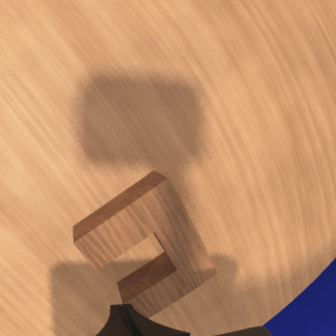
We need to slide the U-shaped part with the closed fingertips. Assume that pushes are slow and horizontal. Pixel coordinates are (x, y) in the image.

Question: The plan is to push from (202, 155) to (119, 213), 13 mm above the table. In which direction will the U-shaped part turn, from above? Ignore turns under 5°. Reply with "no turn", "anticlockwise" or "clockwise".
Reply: anticlockwise

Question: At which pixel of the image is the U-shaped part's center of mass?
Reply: (153, 247)

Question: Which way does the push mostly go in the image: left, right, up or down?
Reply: left
